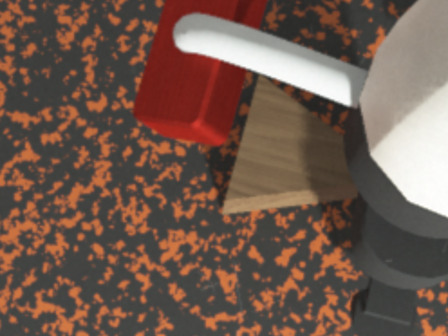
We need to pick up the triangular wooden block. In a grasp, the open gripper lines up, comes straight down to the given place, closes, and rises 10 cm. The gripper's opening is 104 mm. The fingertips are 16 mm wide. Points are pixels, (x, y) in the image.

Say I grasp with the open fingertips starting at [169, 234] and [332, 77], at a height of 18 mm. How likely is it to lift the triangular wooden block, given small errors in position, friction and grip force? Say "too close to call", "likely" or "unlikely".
too close to call
